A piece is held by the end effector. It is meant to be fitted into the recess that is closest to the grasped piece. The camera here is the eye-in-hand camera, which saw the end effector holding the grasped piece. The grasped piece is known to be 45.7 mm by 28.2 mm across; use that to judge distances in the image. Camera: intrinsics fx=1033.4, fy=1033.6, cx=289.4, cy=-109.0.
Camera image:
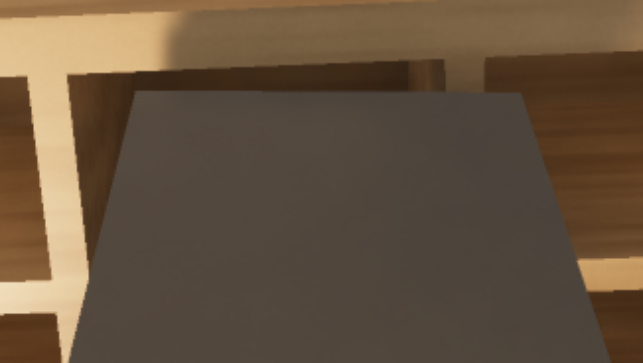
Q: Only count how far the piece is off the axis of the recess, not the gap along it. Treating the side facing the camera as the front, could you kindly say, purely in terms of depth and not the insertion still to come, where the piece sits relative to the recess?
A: In front of it

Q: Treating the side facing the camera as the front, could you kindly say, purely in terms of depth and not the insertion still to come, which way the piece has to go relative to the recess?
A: Toward the back

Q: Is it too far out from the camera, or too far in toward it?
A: Too far in toward the camera, 0.6 mm.

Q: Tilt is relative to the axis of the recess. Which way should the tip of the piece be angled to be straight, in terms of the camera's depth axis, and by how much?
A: Away from the camera, 8°

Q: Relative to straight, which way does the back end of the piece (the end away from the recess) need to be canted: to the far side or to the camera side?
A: Camera side

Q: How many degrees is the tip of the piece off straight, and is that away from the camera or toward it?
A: 8°, toward the camera

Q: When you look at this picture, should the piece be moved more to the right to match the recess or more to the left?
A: left

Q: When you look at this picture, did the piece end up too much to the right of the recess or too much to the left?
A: right

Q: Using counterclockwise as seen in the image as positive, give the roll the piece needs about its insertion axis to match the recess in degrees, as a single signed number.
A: 3
